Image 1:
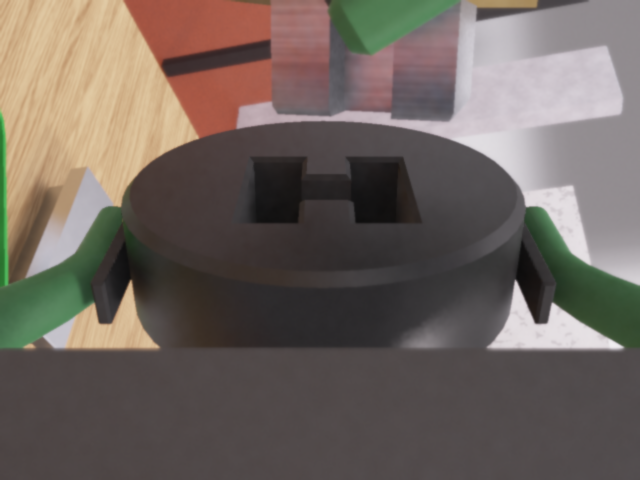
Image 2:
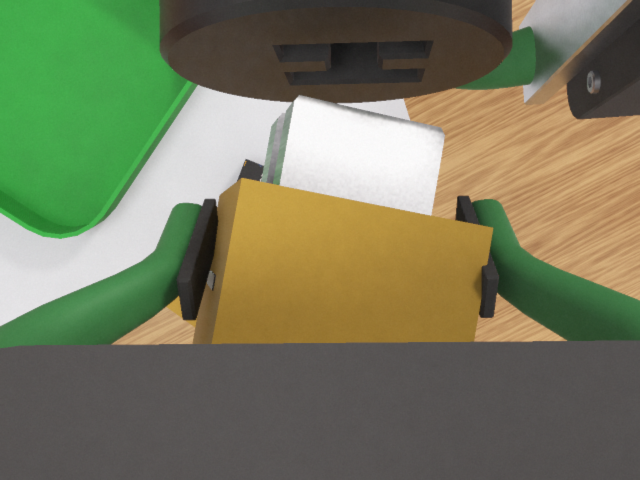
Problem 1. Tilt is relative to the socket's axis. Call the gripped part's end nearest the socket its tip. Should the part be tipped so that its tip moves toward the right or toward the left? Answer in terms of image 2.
Its tip should move toward the left.
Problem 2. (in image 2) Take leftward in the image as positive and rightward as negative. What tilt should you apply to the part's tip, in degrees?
11°
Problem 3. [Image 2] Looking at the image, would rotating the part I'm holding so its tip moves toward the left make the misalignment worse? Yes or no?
No
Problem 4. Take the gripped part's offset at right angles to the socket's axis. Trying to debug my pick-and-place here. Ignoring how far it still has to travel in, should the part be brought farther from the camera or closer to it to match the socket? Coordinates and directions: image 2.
Farther
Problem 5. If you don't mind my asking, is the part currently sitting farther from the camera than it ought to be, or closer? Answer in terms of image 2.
closer
